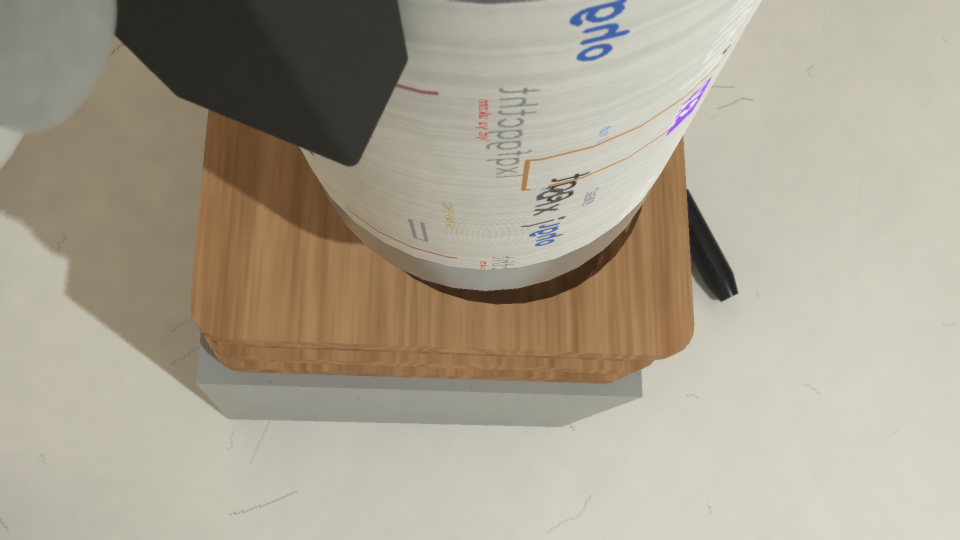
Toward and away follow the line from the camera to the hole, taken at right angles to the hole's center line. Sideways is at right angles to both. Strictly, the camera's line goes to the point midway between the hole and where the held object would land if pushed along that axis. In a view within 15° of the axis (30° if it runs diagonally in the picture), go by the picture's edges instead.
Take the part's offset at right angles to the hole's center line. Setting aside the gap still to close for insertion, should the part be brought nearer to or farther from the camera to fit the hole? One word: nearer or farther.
farther
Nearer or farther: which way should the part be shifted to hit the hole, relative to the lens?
Farther
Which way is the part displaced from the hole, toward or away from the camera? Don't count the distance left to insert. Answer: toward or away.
toward
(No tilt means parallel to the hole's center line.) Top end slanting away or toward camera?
toward
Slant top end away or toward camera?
away
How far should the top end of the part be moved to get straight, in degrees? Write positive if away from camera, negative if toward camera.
+6°
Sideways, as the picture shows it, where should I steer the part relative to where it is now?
Further right
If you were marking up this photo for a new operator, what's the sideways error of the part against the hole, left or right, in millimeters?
Left, 3.7 mm
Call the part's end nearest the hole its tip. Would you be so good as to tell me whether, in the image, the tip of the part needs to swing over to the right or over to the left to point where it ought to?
It needs to swing 8° over to the left.
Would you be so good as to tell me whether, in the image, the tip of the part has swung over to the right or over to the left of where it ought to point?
It has swung 8° over to the right.
